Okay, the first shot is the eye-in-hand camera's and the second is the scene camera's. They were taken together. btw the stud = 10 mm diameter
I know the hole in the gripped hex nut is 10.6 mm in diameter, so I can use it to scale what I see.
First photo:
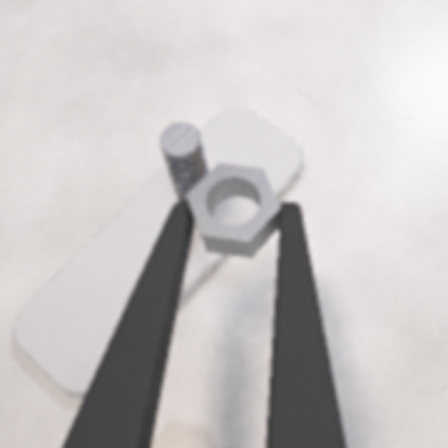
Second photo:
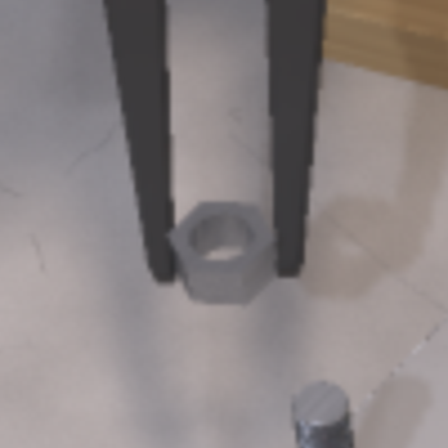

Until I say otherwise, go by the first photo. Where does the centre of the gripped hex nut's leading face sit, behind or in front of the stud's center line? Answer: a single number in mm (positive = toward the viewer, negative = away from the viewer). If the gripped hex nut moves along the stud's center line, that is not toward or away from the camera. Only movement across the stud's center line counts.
28
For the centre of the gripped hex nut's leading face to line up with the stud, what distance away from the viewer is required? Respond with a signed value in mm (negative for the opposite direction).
28
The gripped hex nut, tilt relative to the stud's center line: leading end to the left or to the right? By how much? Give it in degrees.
0°
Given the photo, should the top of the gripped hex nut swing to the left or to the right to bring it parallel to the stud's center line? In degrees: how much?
0°
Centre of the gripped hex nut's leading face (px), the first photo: [237, 220]
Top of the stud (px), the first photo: [179, 138]
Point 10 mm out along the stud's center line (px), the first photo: [172, 113]
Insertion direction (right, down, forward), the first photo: [0.03, 0.52, 0.85]
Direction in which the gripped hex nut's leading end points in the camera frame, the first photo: [0.03, 0.52, 0.85]
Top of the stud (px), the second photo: [320, 402]
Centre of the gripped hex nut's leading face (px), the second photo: [227, 270]
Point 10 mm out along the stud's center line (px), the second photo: [314, 363]
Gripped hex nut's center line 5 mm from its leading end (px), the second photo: [223, 250]
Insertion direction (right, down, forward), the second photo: [0.01, 0.59, 0.81]
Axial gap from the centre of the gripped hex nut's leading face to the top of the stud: 7 mm
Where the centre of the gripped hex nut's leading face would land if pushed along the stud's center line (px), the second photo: [231, 299]
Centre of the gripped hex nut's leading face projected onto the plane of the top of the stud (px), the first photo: [240, 235]
